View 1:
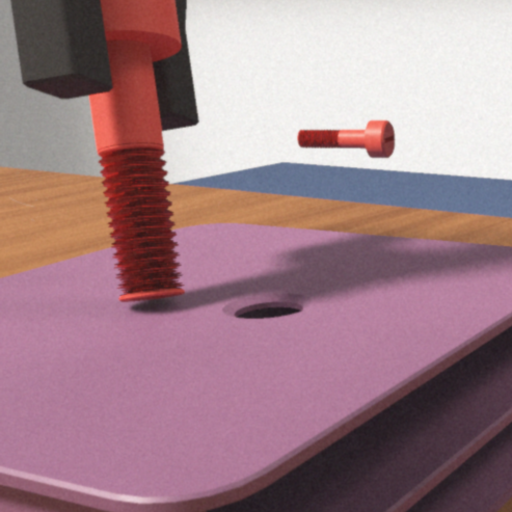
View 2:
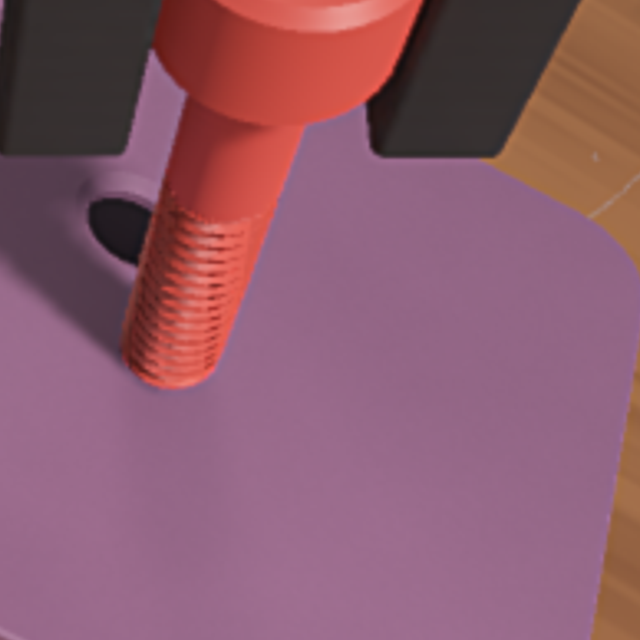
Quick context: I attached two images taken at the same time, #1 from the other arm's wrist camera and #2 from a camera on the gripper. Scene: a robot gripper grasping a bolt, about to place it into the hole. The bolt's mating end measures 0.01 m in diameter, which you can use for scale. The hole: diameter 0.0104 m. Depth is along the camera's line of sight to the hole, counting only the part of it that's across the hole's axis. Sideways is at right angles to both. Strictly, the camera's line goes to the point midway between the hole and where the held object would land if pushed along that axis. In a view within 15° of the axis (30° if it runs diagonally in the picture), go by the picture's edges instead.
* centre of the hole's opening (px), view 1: (268, 305)
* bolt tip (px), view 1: (152, 297)
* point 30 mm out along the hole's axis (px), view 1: (248, 107)
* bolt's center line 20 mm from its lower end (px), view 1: (134, 169)
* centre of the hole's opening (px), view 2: (137, 222)
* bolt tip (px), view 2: (169, 347)
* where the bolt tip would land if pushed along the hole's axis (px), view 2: (162, 358)
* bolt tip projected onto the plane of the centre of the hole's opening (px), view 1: (153, 307)

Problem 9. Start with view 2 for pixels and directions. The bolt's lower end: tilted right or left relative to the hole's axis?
right

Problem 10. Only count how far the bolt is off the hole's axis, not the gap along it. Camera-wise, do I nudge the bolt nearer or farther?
farther

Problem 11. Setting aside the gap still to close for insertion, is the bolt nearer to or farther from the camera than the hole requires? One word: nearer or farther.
nearer

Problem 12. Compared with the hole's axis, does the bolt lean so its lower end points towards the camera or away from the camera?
away

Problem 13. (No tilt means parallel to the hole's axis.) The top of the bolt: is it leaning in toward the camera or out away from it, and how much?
In toward the camera, 15 degrees

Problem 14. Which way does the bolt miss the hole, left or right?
right

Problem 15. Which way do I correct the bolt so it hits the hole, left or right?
left

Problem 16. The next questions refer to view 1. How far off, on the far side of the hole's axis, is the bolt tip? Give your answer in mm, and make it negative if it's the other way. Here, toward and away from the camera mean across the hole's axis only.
6.0

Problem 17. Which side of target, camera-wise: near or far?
Far.
